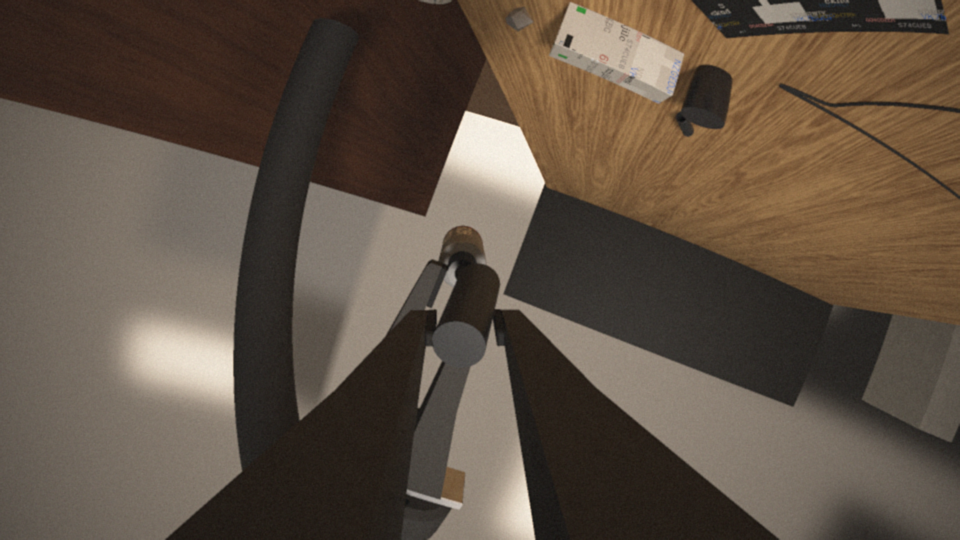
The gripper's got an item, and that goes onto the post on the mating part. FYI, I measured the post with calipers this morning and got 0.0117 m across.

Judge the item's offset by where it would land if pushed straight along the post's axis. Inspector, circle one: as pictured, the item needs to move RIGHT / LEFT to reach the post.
Left

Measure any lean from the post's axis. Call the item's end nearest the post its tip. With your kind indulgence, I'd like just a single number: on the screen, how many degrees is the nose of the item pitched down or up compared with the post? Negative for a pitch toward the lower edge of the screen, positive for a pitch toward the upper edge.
+11°

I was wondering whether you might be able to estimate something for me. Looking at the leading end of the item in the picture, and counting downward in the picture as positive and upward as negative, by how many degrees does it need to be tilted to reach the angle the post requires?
+11°

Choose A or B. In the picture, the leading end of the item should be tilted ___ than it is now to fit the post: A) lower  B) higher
A

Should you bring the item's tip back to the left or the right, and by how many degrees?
The left, 10°

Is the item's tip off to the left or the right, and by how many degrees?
The right, 10°

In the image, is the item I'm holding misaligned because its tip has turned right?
Yes
